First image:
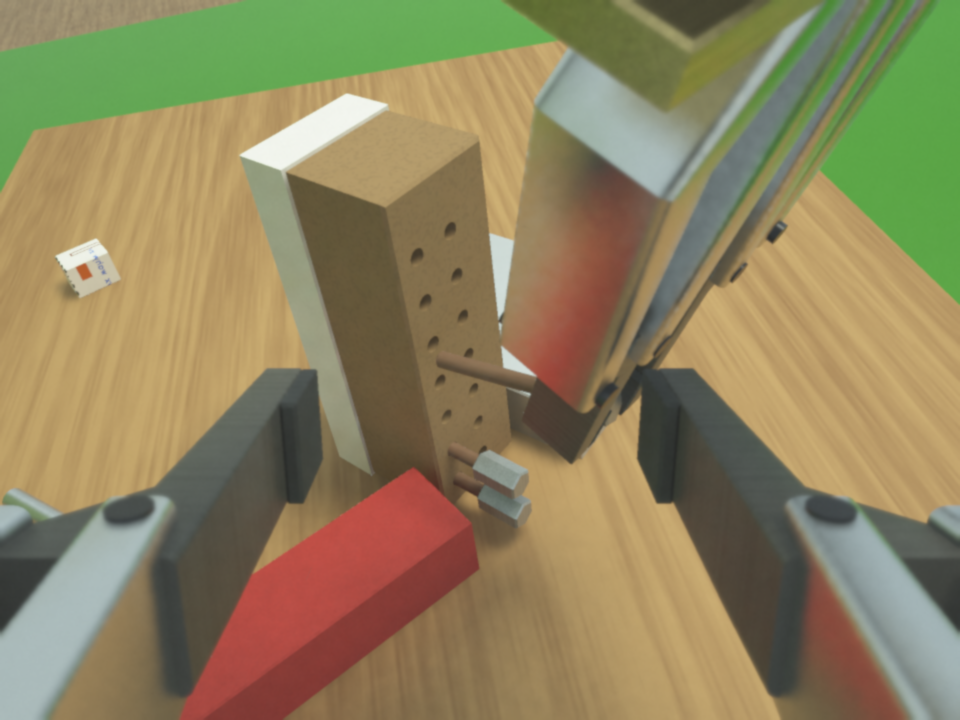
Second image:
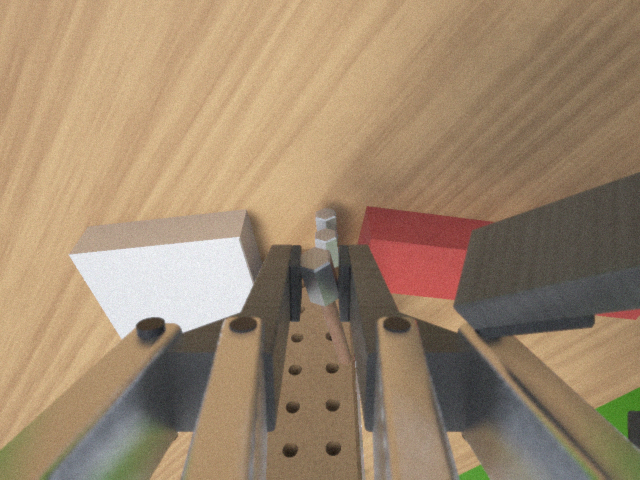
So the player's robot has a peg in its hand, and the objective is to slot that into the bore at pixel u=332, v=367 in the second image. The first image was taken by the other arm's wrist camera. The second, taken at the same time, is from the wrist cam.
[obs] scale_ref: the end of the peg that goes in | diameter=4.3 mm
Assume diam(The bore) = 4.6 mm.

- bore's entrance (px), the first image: [433, 344]
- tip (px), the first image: [440, 359]
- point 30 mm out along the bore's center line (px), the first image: [527, 386]
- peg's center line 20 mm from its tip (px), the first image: [508, 378]
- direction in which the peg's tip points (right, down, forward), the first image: [-0.84, -0.23, 0.49]
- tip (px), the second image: [345, 358]
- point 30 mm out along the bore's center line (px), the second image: [324, 306]
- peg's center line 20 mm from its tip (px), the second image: [334, 322]
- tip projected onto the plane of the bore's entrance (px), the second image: [346, 371]
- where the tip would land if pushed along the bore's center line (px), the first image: [420, 350]

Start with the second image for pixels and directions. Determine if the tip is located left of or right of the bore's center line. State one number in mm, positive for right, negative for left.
5

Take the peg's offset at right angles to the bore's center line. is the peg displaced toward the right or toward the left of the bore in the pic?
toward the right

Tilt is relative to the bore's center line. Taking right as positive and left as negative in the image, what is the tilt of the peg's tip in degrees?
7°

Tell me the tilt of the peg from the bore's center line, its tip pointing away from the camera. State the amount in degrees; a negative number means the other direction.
4

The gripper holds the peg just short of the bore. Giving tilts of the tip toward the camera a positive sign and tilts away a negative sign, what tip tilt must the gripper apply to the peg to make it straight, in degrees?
+4°

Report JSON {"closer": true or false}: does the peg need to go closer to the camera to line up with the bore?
{"closer": false}

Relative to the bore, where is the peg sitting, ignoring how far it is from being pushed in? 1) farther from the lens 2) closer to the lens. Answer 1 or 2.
2
